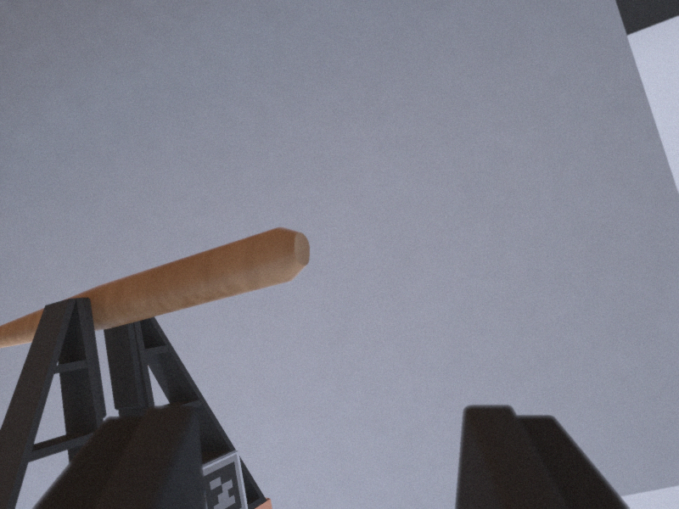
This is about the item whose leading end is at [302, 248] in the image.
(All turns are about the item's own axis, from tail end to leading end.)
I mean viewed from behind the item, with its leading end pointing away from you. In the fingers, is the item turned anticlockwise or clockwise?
anticlockwise

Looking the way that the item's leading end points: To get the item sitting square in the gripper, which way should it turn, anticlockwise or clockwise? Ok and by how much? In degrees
24.0 degrees clockwise

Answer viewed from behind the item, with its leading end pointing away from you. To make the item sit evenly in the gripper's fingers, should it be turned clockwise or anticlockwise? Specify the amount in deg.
24.0 degrees clockwise

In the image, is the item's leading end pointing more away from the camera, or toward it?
toward

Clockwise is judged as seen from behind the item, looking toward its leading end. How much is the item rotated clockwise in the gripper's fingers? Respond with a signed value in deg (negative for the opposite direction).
-24.0
